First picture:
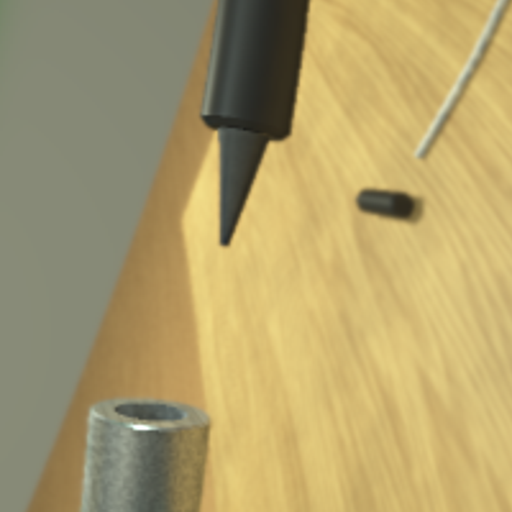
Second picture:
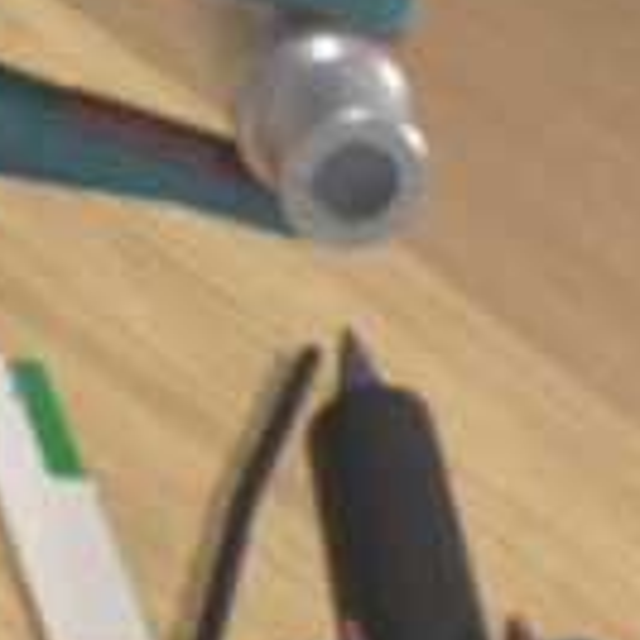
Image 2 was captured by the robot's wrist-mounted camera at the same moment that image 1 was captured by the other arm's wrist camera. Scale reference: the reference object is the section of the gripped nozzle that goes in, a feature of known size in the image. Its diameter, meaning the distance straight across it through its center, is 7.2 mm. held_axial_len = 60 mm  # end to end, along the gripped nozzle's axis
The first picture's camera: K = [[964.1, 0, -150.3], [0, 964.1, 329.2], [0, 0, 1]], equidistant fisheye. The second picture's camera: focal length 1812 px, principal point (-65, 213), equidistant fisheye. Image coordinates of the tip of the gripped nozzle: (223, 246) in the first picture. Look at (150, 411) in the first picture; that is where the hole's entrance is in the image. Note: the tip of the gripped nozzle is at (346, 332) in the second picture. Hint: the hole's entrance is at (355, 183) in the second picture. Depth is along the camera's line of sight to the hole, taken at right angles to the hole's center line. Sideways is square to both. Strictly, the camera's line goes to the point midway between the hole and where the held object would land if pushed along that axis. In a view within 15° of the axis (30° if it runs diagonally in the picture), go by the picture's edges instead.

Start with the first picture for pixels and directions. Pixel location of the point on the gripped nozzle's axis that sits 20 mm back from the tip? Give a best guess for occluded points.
(249, 98)

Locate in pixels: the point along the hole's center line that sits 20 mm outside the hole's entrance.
(161, 265)

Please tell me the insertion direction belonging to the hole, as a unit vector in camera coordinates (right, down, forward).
[-0.02, 0.99, 0.17]

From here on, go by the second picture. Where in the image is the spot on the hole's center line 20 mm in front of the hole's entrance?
(393, 261)

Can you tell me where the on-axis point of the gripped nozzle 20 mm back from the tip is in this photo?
(375, 460)

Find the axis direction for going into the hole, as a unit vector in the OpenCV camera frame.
[0.02, -0.41, 0.91]

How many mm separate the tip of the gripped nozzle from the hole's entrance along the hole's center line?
23 mm

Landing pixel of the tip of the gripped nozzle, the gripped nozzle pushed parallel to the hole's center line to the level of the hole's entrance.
(308, 236)

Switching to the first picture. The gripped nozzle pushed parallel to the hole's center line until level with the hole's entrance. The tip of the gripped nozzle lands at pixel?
(209, 416)

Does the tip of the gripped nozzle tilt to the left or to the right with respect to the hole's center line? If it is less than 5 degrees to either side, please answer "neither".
Left

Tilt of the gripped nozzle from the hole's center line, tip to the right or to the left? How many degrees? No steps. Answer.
8 degrees left

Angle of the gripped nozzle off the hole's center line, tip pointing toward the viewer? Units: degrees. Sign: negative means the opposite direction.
4

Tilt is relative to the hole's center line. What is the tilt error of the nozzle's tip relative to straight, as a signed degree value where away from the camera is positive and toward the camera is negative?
-4°
